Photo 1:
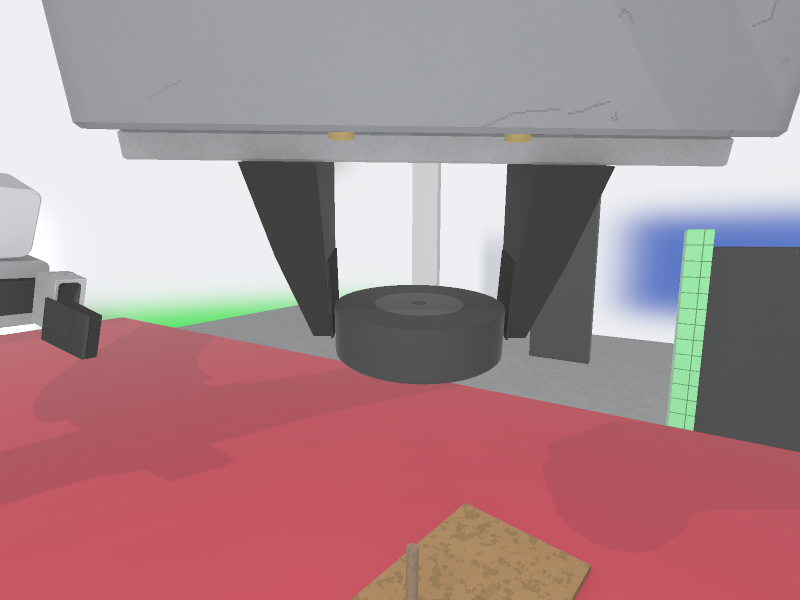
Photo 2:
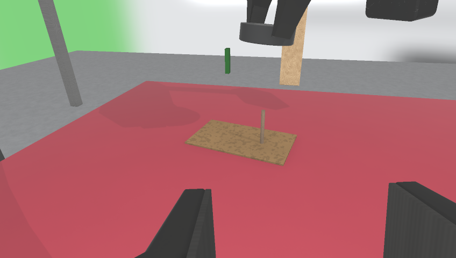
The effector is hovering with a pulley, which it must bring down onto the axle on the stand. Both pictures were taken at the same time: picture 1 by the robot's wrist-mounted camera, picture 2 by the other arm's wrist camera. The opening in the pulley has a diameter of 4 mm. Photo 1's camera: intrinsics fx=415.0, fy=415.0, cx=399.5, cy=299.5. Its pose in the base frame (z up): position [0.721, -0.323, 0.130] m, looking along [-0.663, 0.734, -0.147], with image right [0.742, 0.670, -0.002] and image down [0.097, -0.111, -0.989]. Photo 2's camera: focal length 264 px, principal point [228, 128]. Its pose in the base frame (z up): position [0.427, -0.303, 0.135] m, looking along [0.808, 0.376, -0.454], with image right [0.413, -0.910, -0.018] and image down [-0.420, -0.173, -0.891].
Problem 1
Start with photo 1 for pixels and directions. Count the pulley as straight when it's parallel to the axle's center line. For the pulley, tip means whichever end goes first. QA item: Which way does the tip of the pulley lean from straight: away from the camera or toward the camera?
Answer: The tip leans 6.1° away from the camera.
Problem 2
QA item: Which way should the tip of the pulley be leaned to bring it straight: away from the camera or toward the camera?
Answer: The tip should be leaned 6.1° toward the camera.
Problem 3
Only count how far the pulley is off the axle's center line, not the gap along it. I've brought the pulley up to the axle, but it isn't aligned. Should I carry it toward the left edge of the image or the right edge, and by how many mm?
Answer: The left edge, 1.5 mm
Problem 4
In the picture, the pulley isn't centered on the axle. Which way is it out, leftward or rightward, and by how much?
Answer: Rightward, 1.5 mm
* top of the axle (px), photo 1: [412, 547]
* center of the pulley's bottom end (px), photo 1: [418, 349]
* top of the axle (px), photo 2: [263, 110]
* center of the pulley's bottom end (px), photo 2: [265, 42]
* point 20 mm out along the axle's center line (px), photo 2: [264, 89]
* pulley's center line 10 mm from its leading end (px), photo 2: [267, 29]
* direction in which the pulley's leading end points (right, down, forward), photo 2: [-0.08, 0.91, 0.41]
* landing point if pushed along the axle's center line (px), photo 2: [262, 109]
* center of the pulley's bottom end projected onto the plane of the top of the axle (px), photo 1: [417, 547]
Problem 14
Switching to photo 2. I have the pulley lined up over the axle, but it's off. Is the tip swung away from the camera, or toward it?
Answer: Toward the camera.
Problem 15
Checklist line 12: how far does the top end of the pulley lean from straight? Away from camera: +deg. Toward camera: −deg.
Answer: 3.3°
